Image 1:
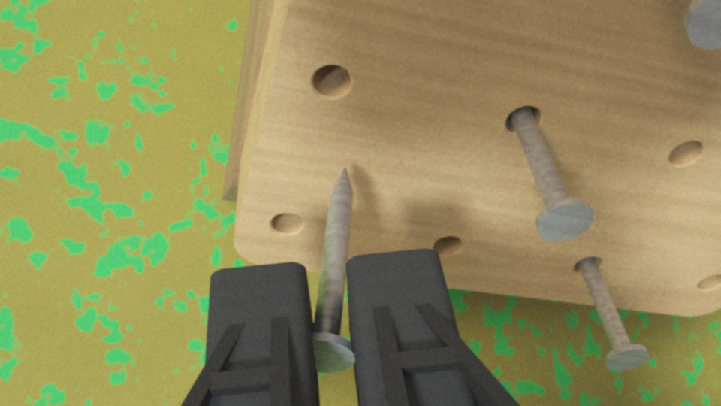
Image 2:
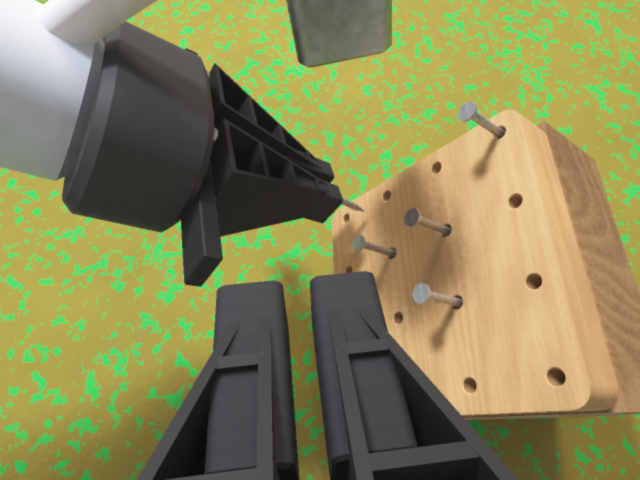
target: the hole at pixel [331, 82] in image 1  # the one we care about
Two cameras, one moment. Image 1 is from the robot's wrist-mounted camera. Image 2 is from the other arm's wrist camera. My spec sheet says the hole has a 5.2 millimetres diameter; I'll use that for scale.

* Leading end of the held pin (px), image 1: [344, 169]
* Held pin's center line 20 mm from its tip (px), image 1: [332, 280]
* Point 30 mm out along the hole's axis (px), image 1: [345, 253]
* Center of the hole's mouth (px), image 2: [386, 195]
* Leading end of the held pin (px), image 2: [364, 211]
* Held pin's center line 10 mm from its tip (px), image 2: [348, 203]
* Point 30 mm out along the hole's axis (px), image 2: [338, 176]
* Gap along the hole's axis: 4 mm
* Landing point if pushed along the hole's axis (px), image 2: [370, 213]
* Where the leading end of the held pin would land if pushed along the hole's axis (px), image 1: [343, 149]
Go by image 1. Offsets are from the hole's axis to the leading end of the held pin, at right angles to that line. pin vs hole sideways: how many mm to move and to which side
1 mm, left
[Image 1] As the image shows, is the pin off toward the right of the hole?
Yes
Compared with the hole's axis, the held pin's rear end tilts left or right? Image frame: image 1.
Left
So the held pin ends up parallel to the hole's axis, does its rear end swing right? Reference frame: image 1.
Yes
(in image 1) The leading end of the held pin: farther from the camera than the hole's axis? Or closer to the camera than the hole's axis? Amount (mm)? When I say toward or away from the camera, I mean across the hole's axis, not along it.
12 mm farther
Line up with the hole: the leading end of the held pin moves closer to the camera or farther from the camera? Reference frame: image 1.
Closer
